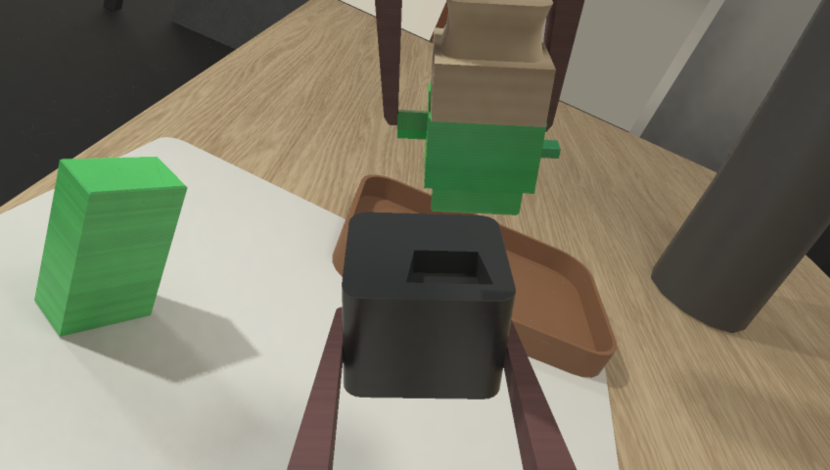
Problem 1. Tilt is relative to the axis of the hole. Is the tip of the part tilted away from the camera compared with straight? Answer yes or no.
yes

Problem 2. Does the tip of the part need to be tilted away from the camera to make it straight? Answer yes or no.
no

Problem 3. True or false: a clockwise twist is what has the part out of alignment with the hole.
True

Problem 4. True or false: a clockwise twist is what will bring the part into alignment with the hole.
False

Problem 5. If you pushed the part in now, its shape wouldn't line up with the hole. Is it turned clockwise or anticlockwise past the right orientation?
It's turned clockwise past it.

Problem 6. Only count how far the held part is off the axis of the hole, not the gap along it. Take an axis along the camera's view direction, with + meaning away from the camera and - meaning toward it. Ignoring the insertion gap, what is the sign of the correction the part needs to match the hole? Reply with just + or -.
+

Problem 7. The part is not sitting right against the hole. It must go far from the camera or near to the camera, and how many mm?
Far from the camera, by 10.1 mm.

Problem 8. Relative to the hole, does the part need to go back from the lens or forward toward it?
Back from the lens, 10.1 mm.

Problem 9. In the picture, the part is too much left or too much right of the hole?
Too much right
